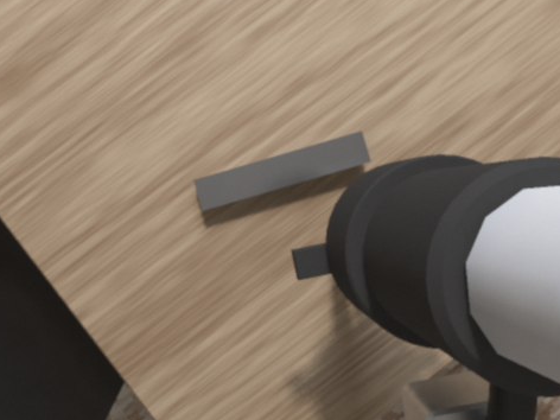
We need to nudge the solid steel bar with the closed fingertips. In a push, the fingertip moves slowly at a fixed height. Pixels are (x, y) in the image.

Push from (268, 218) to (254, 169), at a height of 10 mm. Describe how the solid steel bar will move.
It slides, and turns clockwise by about 20° (seen from above).
